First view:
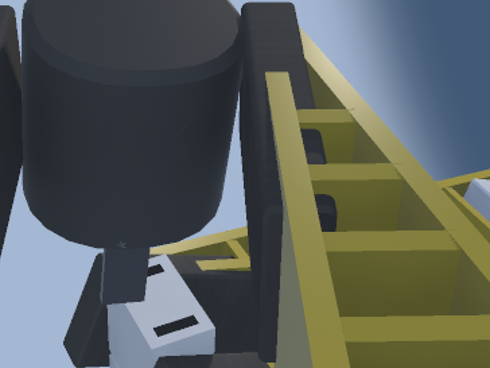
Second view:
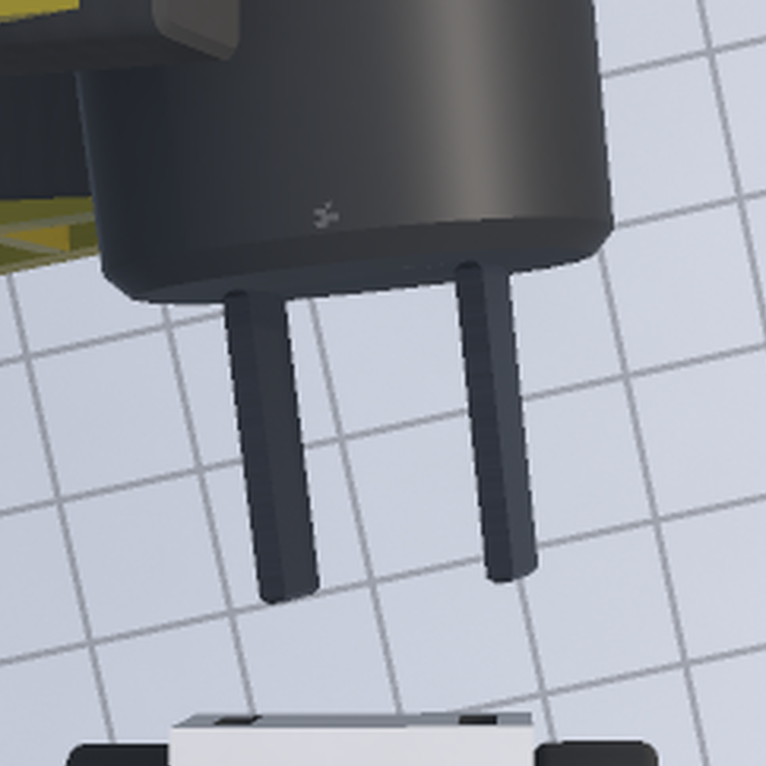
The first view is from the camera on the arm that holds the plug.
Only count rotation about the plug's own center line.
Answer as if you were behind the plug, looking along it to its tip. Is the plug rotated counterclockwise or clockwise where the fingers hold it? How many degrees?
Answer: 12° counterclockwise
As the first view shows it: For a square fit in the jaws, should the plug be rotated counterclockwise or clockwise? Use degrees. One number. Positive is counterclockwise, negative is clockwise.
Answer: -12
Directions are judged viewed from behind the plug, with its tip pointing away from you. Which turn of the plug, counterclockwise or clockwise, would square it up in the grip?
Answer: Clockwise
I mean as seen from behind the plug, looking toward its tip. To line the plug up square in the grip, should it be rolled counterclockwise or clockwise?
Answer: Clockwise
